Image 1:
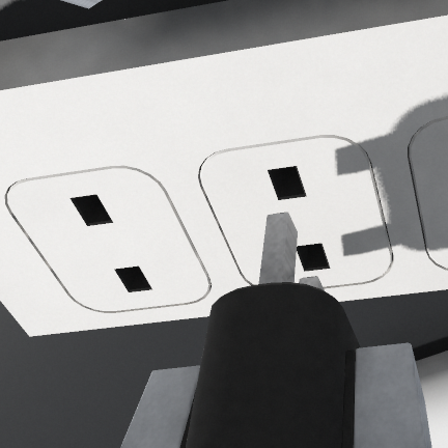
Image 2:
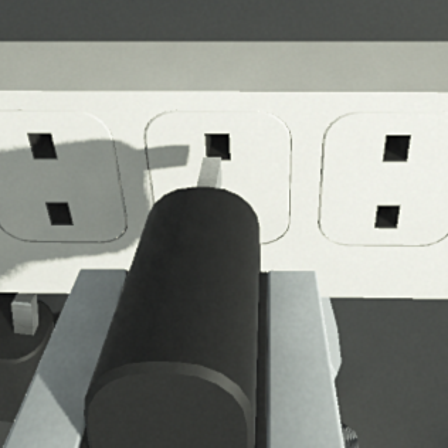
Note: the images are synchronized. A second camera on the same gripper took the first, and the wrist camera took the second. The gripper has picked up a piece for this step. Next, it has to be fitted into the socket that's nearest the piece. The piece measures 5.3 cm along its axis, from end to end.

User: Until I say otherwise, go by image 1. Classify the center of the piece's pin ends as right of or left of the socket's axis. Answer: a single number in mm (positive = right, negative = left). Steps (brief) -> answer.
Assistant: Tip at (298, 254), socket at (300, 222)
Gap along the axis ≈ 8.5 mm
Pushed straight in, it lands at (302, 221)
Its miss has a component of 1.8 px right
Scale that way ≈ 4.81 px/mm
Offset = 1.8 / 4.81 = 0.4 mm
Answer: 0.4
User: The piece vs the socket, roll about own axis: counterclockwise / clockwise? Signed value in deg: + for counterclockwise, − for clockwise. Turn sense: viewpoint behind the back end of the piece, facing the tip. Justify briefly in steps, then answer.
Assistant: Across its tip, its midline runs from (288, 255) to (308, 253)
Matched to the socket, that would run from (288, 255) to (308, 253)
So it's rolled about 0°
Answer: 0
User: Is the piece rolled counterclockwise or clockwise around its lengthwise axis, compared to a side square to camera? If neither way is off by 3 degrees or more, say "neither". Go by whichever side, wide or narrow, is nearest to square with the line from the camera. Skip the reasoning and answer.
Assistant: counterclockwise
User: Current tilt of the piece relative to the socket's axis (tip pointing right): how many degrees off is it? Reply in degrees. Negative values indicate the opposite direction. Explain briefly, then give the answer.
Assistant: Tip at (298, 254)
30 mm back along its center line: (287, 424)
If it were straight, that would be at (279, 411)
The difference has a component of 9.7 px right
At about 6.5 px/mm, that's 9.7 / 6.5 = 1.5 mm
Its back end leans asin(1.5 / 30) = 3° that way, so its tip points left
Answer: -3
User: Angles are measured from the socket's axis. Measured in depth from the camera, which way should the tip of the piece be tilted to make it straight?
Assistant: Away from the camera
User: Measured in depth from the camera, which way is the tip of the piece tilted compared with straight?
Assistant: Toward the camera
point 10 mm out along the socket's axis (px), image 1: (295, 260)
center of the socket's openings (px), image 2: (219, 182)
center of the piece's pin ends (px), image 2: (214, 209)
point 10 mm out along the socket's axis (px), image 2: (216, 214)
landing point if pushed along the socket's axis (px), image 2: (218, 182)
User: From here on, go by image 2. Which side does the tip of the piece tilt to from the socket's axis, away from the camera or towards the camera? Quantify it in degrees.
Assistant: away, 8 degrees
